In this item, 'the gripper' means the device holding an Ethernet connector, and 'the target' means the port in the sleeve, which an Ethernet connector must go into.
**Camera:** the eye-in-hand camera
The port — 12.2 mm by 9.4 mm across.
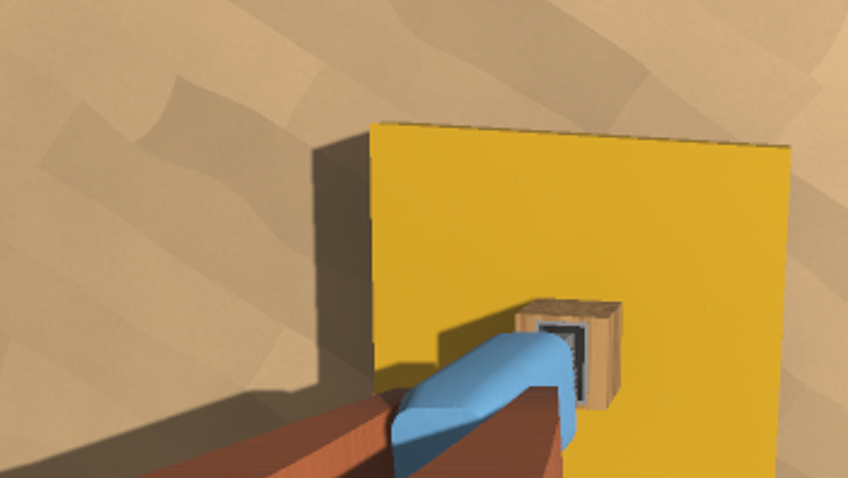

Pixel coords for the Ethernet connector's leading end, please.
(554, 369)

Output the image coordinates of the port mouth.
(561, 362)

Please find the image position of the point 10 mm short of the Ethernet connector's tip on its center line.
(538, 383)

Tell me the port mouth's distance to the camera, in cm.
21.6 cm

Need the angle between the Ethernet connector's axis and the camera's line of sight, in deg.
18 deg

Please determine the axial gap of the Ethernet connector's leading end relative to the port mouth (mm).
11.1 mm

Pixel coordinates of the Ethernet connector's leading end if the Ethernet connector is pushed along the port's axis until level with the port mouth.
(567, 356)

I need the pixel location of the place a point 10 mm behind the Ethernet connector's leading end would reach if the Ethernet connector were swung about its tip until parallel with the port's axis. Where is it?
(542, 383)

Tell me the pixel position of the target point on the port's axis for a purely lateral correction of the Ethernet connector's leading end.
(548, 377)

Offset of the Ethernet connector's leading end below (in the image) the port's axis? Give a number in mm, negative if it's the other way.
-1.1

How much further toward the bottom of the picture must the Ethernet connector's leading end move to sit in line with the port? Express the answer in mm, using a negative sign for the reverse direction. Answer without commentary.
+1.1

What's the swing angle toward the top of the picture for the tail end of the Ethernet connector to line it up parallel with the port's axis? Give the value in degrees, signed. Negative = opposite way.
0

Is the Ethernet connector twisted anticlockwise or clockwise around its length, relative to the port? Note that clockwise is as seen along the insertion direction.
anticlockwise

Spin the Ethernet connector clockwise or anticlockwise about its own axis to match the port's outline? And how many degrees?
clockwise, 4 deg

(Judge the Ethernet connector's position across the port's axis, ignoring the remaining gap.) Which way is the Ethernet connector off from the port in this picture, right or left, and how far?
Right, 0.9 mm

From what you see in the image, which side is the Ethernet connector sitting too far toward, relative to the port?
The right
